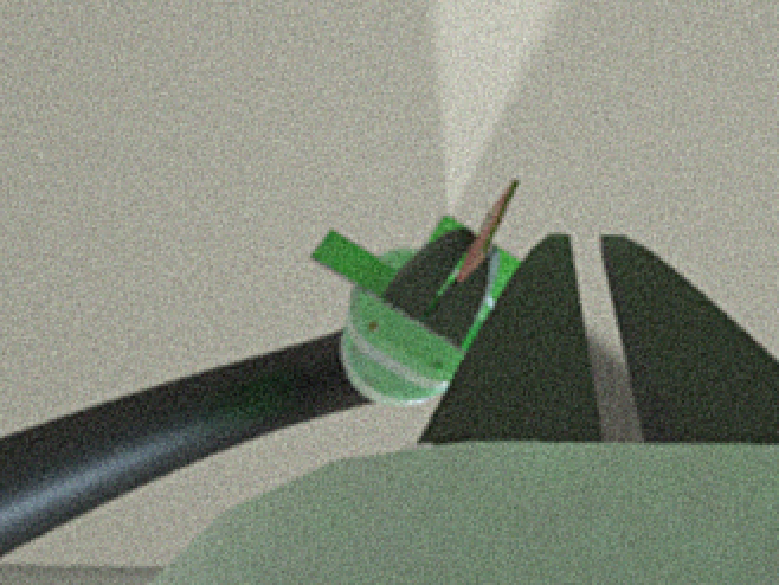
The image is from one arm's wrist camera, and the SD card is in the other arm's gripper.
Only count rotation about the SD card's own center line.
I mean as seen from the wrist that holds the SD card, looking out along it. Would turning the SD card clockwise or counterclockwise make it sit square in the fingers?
counterclockwise
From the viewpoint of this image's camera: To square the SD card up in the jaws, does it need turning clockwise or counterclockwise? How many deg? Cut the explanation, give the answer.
clockwise, 6°
